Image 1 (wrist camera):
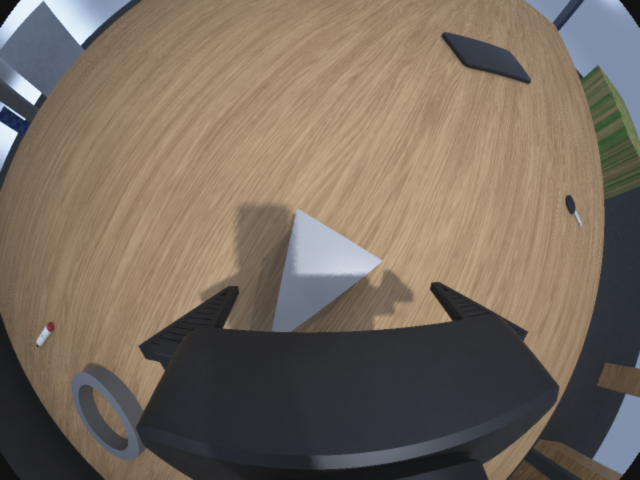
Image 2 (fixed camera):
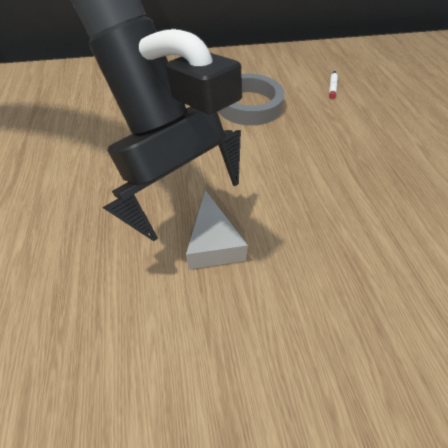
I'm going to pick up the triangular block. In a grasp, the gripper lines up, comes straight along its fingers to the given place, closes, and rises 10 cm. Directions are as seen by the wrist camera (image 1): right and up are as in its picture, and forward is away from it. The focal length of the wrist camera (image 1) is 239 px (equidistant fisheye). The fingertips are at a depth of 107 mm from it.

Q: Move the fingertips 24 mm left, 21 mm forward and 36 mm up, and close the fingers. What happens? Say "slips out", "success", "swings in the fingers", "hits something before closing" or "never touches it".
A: never touches it

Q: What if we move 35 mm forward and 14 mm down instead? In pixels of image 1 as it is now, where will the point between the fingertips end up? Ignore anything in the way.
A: [333, 301]

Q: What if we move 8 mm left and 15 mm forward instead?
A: [319, 284]
